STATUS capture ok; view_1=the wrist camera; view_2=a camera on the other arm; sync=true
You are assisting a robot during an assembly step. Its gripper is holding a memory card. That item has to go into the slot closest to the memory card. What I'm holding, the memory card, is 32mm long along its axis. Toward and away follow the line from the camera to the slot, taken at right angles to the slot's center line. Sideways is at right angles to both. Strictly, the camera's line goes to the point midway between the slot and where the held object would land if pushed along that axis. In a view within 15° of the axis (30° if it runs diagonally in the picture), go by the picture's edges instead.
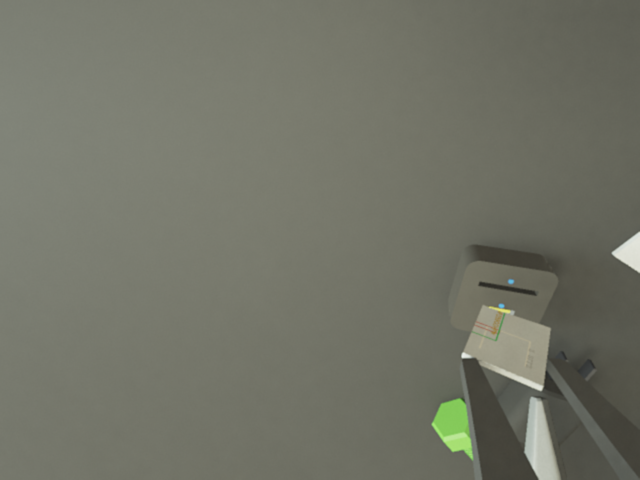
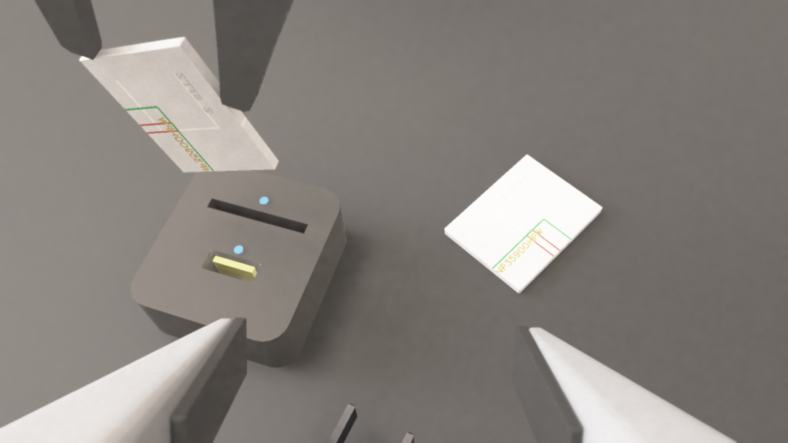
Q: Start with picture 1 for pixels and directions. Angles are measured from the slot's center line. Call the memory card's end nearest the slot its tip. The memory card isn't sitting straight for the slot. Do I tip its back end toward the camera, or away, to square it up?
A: Away
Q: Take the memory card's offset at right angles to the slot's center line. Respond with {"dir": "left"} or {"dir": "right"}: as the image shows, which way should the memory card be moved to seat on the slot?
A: {"dir": "right"}
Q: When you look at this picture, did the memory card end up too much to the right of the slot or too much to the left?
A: left
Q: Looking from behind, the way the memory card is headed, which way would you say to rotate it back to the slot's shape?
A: Clockwise.
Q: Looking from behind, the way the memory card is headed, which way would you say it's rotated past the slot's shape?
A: Counterclockwise.
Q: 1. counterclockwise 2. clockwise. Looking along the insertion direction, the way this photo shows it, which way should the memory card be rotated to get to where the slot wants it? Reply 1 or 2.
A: 2
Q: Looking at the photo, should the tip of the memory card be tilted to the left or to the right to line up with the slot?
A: To the left.
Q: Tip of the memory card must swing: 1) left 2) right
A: 1
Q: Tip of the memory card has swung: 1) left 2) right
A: 2
